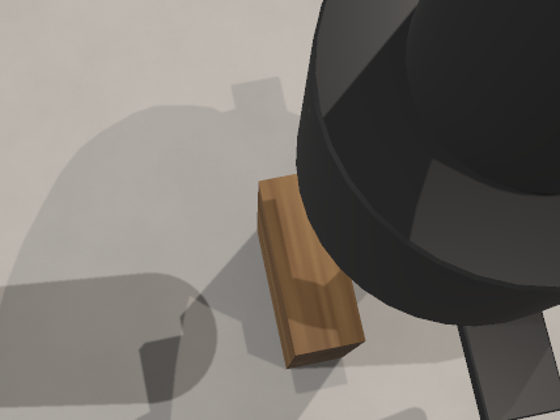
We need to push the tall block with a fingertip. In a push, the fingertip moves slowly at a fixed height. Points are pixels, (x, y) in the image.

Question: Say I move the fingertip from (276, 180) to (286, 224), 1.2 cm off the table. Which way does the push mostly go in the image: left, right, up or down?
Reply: down

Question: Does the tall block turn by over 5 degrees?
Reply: No
